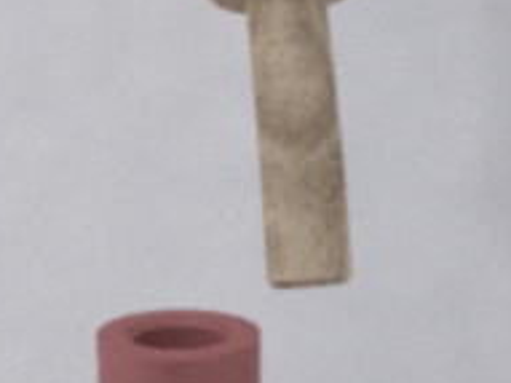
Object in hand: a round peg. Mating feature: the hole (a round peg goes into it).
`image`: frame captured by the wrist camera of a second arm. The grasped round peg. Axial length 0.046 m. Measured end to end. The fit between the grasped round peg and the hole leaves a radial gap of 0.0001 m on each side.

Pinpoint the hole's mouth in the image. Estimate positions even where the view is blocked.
x=178, y=332
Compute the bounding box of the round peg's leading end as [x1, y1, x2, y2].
[274, 283, 345, 289]
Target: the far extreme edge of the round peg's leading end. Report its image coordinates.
x=308, y=285
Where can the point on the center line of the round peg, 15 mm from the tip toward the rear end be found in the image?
x=298, y=126
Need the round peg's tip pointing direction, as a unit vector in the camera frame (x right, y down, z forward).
[0.05, 0.97, -0.23]
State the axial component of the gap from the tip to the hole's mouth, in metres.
0.0030
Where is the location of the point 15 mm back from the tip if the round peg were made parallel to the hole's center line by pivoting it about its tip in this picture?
x=311, y=123
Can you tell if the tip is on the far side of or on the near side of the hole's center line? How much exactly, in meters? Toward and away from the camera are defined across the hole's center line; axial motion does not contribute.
0.0046 m to the far side
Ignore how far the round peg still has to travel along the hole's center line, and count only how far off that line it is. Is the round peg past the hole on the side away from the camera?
Yes
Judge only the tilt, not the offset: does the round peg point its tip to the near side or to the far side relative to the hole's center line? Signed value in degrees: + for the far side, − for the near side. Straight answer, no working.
-14
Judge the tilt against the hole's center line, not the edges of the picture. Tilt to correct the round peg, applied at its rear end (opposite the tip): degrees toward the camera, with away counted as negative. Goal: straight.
14°
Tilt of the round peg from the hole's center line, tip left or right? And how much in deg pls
4 degrees right
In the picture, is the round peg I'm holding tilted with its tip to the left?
No
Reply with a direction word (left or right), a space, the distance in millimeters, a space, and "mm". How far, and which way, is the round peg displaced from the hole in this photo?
right 11.7 mm
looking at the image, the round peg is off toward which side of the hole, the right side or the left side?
the right side
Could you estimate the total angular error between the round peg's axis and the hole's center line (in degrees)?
14
